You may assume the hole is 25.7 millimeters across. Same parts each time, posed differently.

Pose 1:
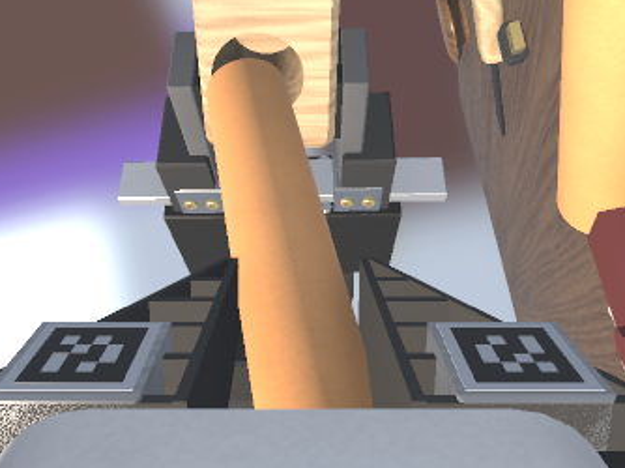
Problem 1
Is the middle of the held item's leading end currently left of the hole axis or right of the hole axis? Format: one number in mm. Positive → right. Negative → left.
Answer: -3
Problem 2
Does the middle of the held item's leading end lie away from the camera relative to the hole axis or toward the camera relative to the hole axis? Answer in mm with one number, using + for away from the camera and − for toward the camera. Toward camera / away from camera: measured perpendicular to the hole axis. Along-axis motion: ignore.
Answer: +2
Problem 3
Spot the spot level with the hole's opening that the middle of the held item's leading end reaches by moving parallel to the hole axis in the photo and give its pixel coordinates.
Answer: (246, 82)

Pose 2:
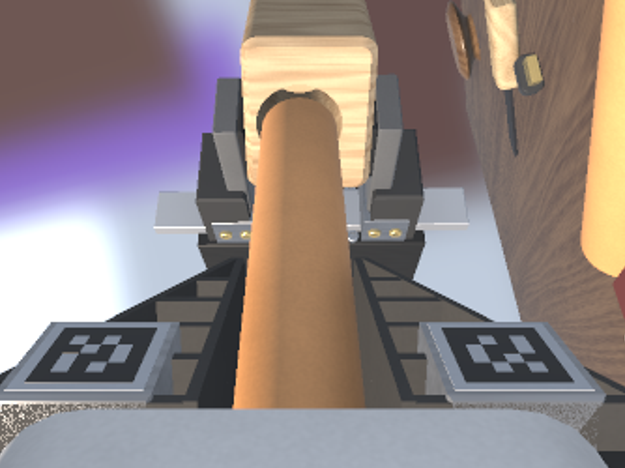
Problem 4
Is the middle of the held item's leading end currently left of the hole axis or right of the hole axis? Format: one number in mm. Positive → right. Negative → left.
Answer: 0
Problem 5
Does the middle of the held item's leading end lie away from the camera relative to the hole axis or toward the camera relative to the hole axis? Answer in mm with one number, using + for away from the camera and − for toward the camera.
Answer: 0
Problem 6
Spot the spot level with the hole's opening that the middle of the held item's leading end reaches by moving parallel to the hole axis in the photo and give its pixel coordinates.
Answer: (299, 124)

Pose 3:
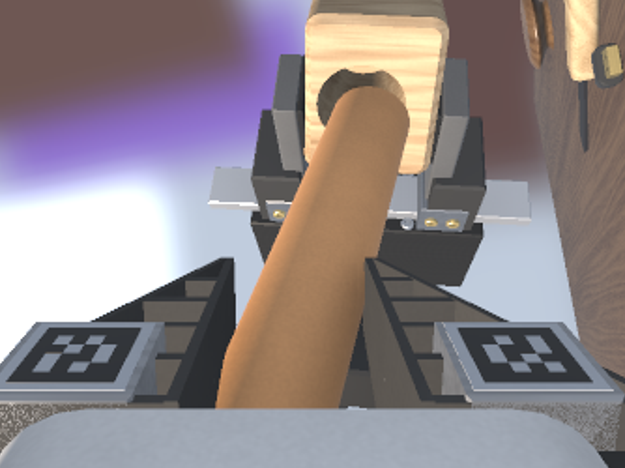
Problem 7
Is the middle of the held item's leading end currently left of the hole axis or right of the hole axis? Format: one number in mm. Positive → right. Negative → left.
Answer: +3
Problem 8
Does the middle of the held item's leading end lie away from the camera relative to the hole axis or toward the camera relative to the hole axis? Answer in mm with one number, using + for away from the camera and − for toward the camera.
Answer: +2
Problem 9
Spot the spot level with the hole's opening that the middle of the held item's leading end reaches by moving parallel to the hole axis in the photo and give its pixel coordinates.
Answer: (372, 111)

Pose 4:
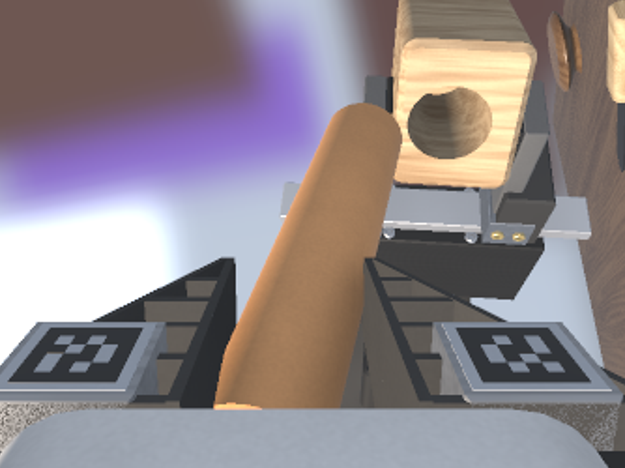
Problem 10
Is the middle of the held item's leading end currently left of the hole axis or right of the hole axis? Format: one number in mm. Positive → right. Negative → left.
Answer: -25
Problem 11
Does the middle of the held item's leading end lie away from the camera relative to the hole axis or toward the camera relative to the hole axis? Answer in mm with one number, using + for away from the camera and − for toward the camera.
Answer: -7
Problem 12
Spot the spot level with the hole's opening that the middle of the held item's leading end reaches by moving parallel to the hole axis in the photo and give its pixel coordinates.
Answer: (366, 111)

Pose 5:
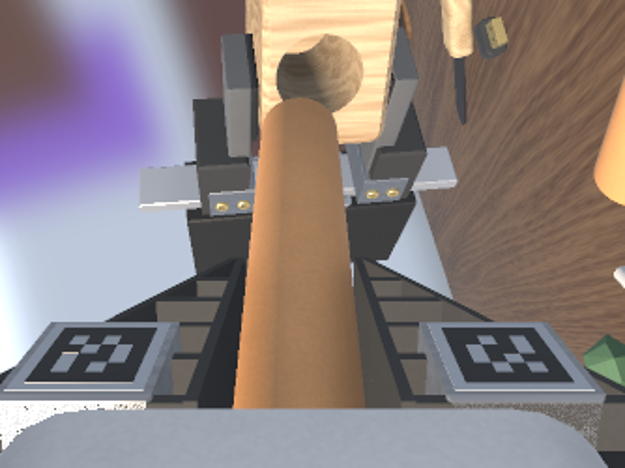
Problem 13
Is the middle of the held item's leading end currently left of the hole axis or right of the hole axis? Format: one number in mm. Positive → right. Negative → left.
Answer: -11
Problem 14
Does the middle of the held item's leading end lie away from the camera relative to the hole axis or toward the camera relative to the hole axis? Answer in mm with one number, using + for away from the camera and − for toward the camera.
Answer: +11
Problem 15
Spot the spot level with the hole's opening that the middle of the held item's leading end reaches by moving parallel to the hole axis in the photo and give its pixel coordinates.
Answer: (297, 121)

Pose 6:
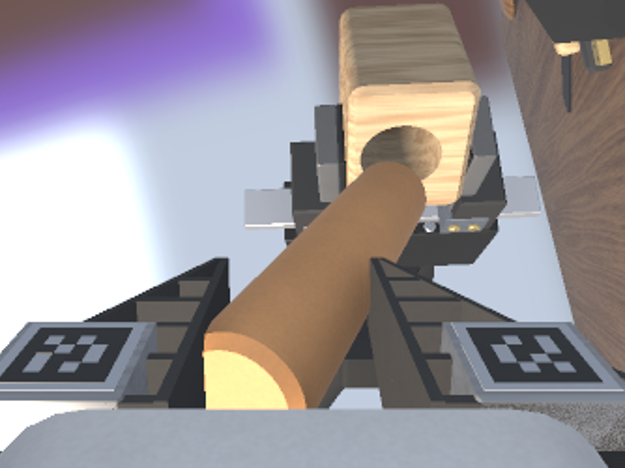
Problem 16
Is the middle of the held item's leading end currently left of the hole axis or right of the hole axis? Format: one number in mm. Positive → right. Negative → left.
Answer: -5
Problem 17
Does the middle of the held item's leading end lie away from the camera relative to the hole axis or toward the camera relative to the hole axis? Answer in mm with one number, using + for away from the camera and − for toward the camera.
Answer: +1
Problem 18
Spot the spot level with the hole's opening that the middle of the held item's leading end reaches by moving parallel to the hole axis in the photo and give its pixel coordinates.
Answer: (385, 163)

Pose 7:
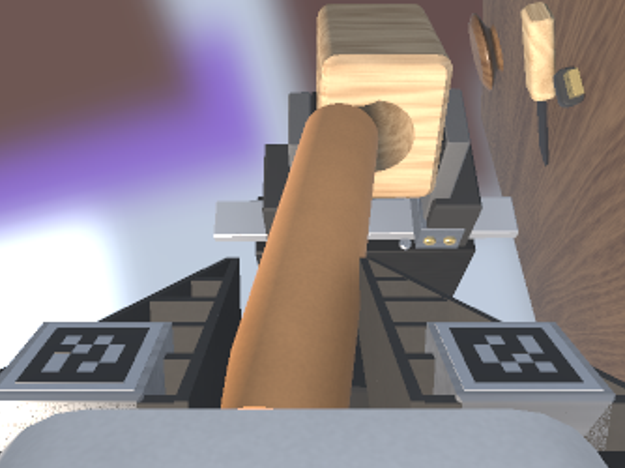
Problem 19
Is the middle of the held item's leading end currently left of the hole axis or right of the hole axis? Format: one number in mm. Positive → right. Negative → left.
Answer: -9
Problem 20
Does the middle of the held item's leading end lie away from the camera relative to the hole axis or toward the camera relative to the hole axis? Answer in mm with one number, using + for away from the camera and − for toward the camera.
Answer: -8
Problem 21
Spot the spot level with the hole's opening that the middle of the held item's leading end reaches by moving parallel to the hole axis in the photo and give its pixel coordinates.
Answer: (339, 119)
